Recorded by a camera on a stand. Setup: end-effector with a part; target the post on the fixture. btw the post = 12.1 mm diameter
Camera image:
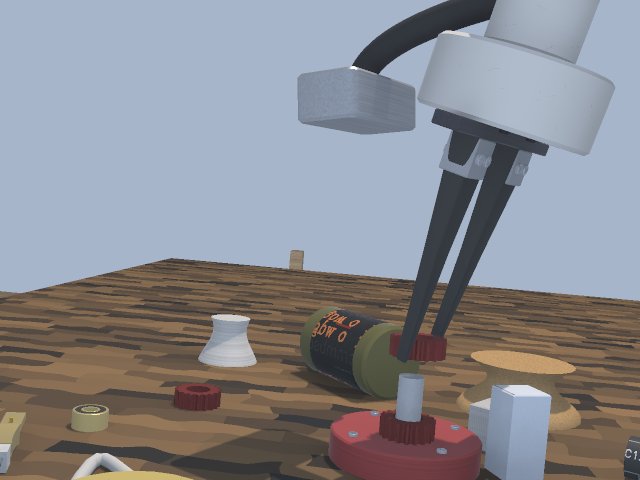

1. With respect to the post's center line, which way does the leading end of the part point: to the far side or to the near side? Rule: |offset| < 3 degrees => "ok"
ok
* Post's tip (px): [411, 376]
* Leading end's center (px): [417, 356]
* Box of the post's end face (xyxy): [399, 373, 424, 379]
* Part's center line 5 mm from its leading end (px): [418, 345]
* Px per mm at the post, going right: 2.1
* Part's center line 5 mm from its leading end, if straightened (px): [418, 345]
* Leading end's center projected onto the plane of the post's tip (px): [415, 377]
